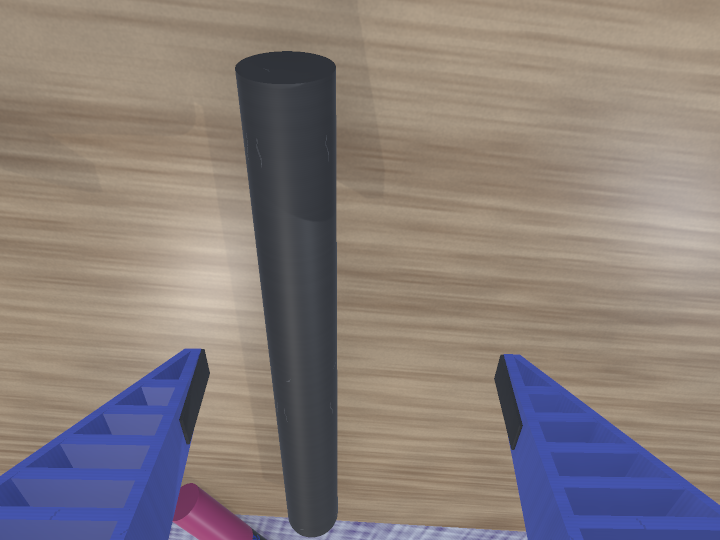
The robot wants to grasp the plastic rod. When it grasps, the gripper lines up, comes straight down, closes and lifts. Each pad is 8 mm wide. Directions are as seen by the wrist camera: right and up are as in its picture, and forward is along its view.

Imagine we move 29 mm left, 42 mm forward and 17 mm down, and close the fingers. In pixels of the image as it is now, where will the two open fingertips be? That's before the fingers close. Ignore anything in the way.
(151, 392) and (368, 396)

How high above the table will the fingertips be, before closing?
18 mm

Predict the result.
It slips out as the fingers close.
